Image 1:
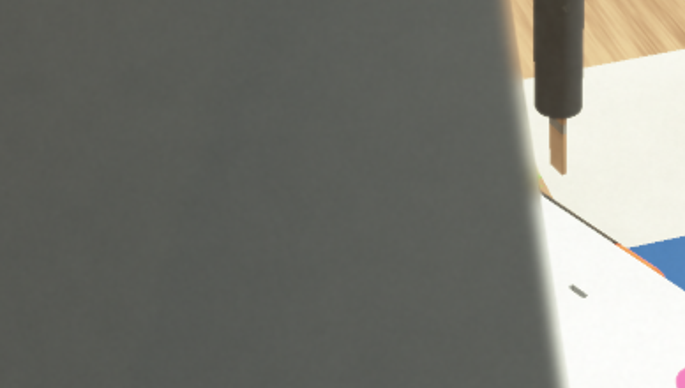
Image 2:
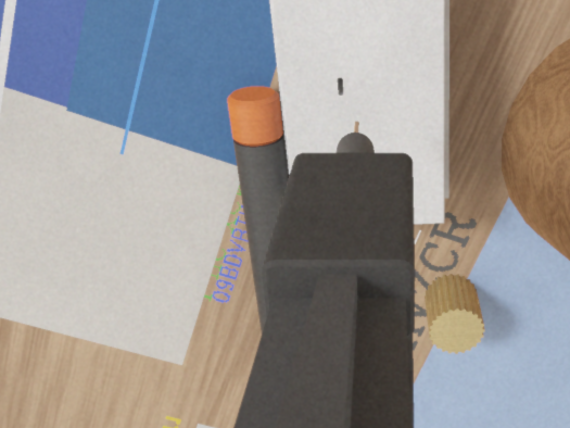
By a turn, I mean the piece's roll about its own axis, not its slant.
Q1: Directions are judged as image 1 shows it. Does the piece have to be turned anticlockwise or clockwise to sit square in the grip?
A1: anticlockwise
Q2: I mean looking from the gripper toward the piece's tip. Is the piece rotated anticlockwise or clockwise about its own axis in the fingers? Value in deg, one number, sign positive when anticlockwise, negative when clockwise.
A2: -7.3
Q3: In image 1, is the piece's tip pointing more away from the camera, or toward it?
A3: away
